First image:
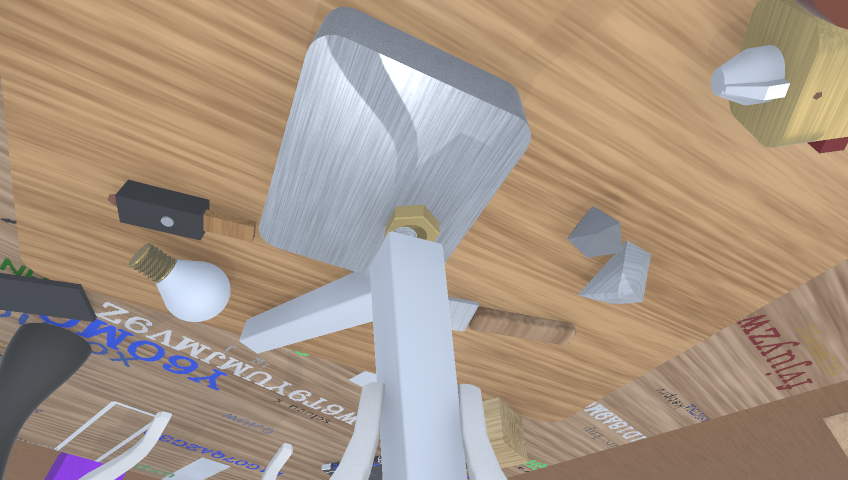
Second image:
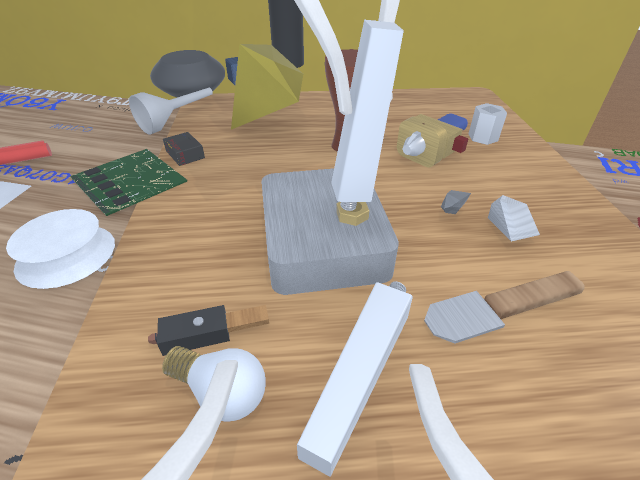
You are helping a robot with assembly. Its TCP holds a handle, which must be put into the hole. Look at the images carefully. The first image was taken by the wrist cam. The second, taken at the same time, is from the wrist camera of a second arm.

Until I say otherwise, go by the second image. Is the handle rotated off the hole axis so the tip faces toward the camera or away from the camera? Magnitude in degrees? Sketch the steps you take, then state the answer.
Tip at [348, 206]
50 mm back along its center line: [362, 130]
If it were straight, that would be at [352, 130]
The difference has a component of 1.4 px away from the camera
At about 0.86 px/mm, that's 1.4 / 0.86 = 1.6 mm
Its back end leans asin(1.6 / 50) = 2° that way, so its tip points toward the camera
So: 2 degrees toward

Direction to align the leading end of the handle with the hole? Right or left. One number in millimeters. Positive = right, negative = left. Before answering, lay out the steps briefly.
Tip at [348, 206], hole at [352, 206]
Gap along the axis ≈ 0.7 mm
Pushed straight in, it lands at [348, 207]
Its miss has a component of 4.7 px left
Scale that way ≈ 1.63 px/mm
Offset = 4.7 / 1.63 = 2.9 mm
So: 2.9

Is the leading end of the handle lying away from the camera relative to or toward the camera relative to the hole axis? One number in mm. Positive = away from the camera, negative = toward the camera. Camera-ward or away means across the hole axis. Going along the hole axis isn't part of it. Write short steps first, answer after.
The second image: tip at [348, 206], hole at [352, 206]
The first image: tip at [403, 235], hole at [411, 236]
Let g be the gap along the axis, d the offset away from the second image's camera, and s the offset to the right in the second image
s ≈ -2.9 mm
In the second image it looks -0.2 mm out along the axis: 0.8 g + 0.6 d = -0.2
In the first image it looks 0.0 mm out along the axis: 0.68 g - 0.59 d + 0.43 s = 0.0
Solving: g = 0.7 mm, d = -1.3 mm
So: -1.3

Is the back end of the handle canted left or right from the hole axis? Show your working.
Tip at [348, 206]
50 mm back along its center line: [362, 130]
If it were straight, that would be at [352, 130]
The difference has a component of 10.4 px right
At about 1.88 px/mm, that's 10.4 / 1.88 = 5.5 mm
Its back end leans asin(5.5 / 50) = 6° that way, so its tip points left
So: Right

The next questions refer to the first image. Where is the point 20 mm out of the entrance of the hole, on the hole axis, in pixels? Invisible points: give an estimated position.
[409, 275]

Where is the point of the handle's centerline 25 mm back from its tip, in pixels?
[408, 287]

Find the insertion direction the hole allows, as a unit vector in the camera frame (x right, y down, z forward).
[0.02, -0.69, 0.73]

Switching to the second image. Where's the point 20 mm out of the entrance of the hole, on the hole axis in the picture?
[354, 178]

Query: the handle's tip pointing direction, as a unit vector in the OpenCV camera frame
[-0.12, 0.76, 0.63]

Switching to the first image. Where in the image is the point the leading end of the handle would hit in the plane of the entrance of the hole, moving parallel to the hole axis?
[403, 234]
